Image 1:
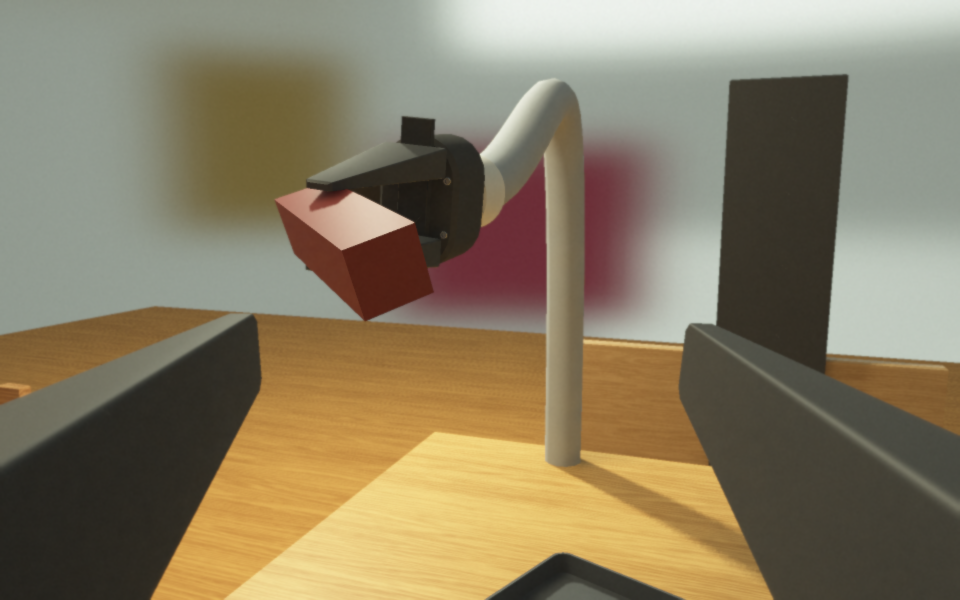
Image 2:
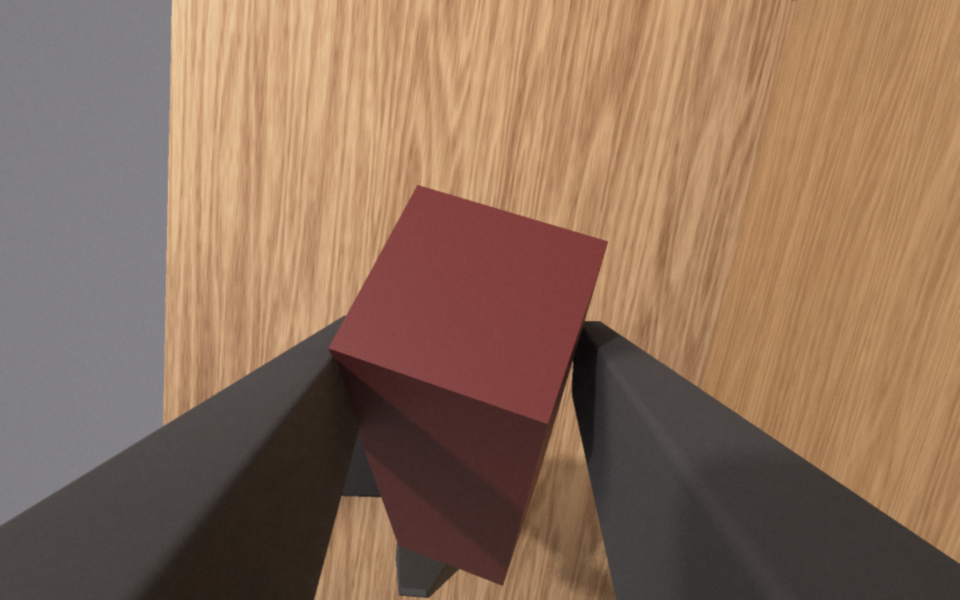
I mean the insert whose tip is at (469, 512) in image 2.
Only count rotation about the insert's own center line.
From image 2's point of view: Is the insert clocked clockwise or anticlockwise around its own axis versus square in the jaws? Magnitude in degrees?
clockwise, 19°
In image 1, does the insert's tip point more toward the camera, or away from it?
toward
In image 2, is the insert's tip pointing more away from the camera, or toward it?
away
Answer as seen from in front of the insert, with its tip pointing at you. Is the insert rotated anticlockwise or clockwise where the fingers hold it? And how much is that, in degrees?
anticlockwise, 19°
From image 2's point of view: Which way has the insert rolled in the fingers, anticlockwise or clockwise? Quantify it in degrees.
clockwise, 19°
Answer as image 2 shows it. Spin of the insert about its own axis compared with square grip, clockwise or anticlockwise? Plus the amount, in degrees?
clockwise, 19°
